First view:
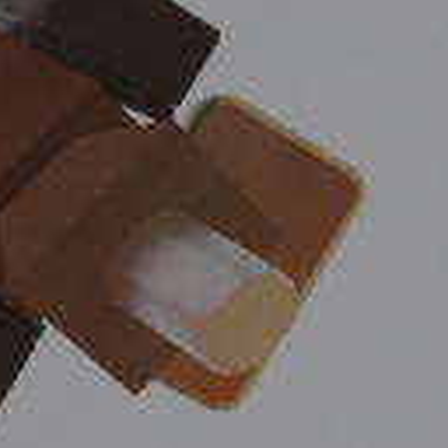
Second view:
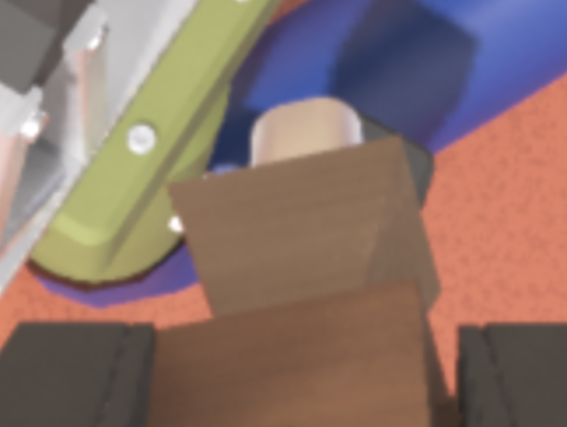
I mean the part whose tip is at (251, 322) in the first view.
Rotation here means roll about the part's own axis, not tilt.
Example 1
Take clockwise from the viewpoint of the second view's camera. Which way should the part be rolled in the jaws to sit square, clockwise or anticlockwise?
clockwise

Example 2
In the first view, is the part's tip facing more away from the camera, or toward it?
toward

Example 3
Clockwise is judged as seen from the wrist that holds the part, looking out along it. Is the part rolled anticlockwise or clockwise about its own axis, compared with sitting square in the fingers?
anticlockwise

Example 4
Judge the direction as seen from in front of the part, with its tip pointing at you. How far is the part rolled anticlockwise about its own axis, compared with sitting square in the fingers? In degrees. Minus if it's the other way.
-14
